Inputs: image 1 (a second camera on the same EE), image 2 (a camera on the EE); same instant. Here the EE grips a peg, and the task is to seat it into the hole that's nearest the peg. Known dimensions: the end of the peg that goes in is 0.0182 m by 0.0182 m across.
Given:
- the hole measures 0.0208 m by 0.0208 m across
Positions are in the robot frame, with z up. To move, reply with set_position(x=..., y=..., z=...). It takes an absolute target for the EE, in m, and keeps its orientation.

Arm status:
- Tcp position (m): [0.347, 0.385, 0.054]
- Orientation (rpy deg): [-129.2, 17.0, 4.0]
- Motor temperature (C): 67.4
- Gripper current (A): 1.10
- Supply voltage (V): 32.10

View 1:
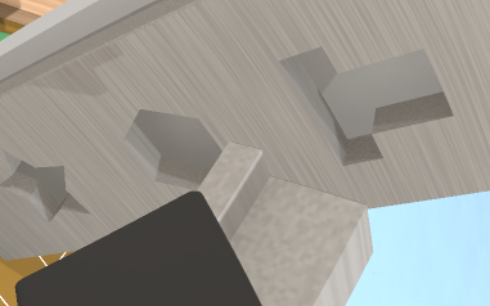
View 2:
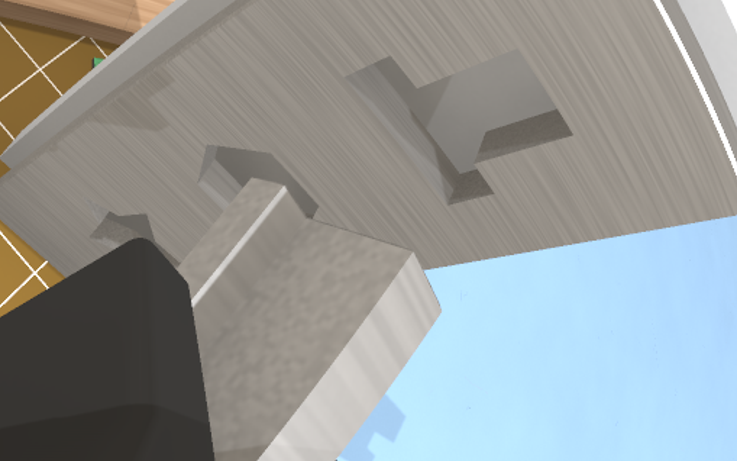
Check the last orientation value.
[-129.2, 17.0, 4.0]
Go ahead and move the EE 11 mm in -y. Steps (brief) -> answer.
Now at [0.347, 0.385, 0.054]
Move by [0.000, -0.011, 0.000]
x: 0.347 + 0.000 = 0.347
y: 0.385 - 0.011 = 0.374
z: 0.054 + 0.000 = 0.054
=> set_position(x=0.347, y=0.374, z=0.054)
